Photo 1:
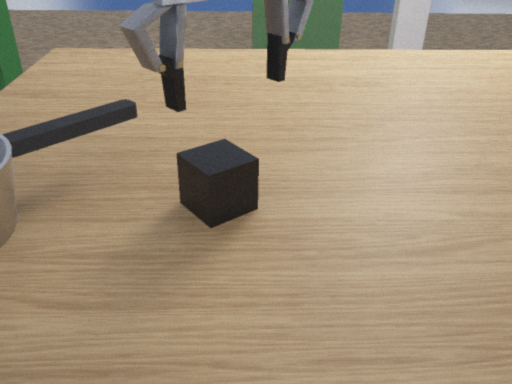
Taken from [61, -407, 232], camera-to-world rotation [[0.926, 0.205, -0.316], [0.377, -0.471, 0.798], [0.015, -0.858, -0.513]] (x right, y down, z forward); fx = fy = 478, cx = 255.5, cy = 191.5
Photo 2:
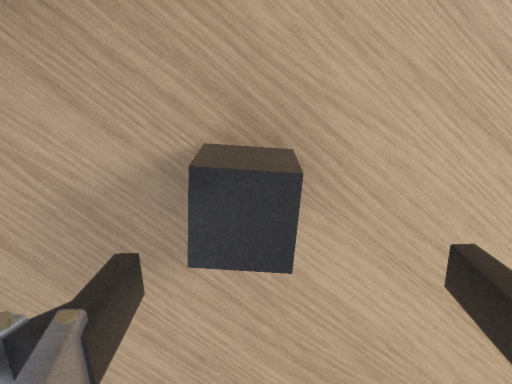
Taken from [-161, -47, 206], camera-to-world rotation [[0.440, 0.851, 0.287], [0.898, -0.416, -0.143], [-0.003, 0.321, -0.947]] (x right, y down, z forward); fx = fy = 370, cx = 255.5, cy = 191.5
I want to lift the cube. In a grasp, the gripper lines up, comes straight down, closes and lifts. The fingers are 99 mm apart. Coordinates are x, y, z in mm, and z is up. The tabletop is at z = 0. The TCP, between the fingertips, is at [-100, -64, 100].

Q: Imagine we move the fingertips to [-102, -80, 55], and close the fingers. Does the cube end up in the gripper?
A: No
